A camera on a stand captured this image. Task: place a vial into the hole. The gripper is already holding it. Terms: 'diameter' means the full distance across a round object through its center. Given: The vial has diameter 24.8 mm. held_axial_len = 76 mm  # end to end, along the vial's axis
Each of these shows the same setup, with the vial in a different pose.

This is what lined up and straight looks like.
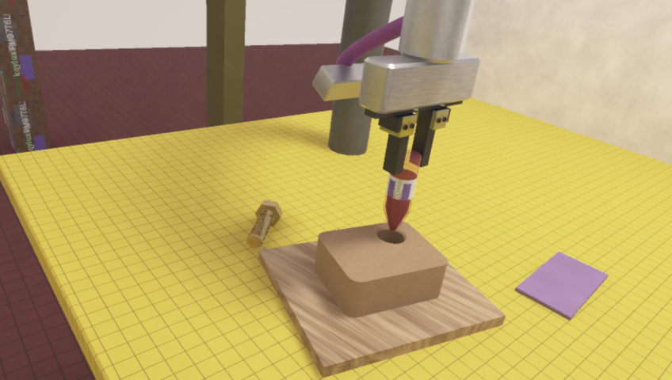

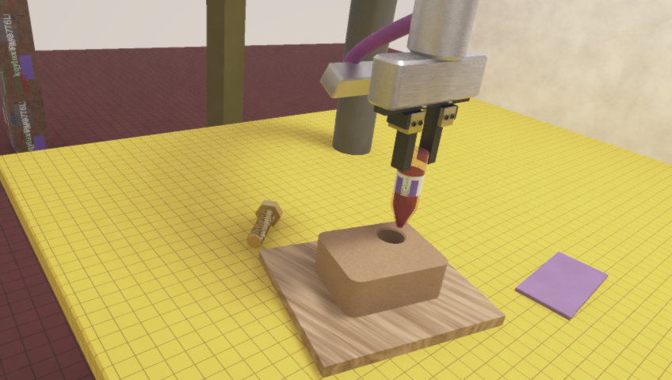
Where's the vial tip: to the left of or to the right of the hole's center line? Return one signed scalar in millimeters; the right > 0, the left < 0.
5.9
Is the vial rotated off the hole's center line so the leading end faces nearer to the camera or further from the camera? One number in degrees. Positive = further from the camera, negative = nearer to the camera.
0
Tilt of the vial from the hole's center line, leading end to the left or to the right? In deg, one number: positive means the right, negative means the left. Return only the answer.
0
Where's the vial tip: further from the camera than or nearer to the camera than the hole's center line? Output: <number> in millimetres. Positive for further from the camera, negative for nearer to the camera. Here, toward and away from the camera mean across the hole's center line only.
4.9

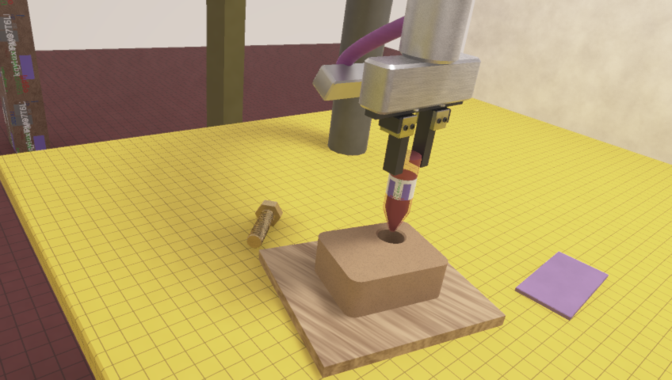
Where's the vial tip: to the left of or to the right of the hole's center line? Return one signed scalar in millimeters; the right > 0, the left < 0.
-0.2
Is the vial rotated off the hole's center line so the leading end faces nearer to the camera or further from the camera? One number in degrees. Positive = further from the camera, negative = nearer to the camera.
0
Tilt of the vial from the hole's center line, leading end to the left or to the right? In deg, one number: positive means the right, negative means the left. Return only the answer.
0
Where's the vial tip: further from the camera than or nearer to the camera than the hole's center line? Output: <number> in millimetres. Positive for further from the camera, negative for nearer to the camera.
0.2

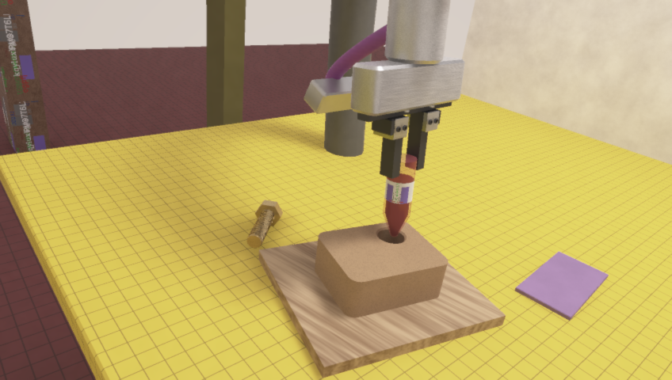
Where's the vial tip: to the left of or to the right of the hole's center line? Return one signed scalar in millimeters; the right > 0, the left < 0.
2.3
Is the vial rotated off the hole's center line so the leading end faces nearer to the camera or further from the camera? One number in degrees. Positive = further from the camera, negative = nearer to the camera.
-3
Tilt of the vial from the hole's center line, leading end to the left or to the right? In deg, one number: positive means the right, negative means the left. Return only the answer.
4
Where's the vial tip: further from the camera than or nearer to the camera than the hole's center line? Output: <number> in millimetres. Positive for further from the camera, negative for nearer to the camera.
-0.2

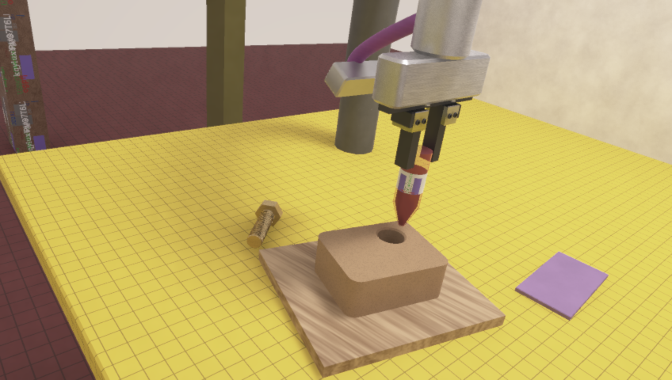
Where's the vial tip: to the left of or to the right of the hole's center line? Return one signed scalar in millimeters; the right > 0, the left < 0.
7.1
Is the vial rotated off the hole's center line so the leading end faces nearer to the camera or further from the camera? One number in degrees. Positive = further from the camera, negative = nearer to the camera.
-2
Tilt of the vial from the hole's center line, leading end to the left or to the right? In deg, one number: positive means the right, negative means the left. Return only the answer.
-1
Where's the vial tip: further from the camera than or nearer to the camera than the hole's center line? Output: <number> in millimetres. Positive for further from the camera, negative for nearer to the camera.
9.1

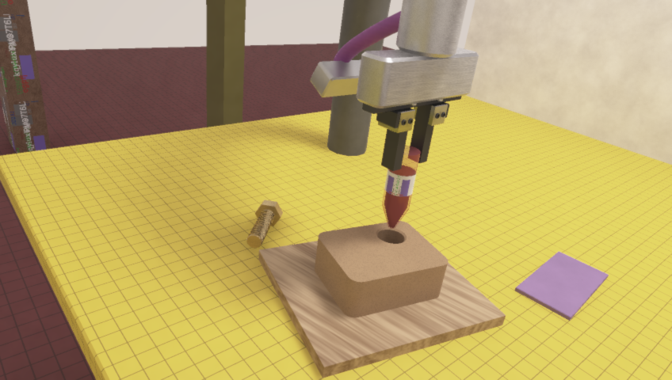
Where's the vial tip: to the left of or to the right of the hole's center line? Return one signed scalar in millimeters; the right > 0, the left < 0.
-1.3
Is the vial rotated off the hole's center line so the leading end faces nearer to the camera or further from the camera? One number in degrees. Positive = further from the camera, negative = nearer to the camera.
0
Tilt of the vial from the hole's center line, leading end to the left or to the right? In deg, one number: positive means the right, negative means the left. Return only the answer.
0
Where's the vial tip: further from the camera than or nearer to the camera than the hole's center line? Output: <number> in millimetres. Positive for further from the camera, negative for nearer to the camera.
-1.6

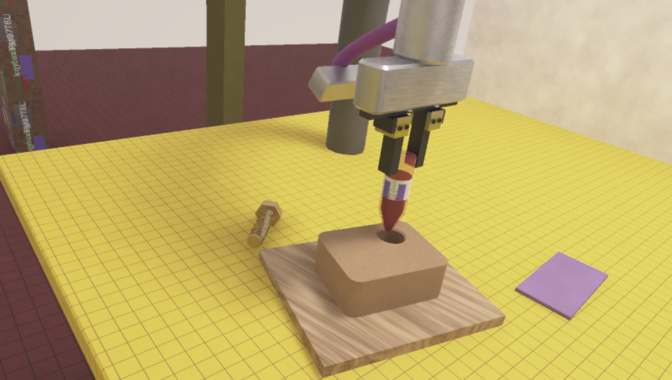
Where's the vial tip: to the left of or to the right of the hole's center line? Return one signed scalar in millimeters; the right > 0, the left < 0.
-4.1
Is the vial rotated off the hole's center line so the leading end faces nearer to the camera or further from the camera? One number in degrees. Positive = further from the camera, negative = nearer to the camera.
0
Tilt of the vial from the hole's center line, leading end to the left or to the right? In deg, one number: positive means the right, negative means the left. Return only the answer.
0
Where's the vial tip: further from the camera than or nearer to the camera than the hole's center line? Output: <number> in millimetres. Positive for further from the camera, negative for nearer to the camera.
0.6
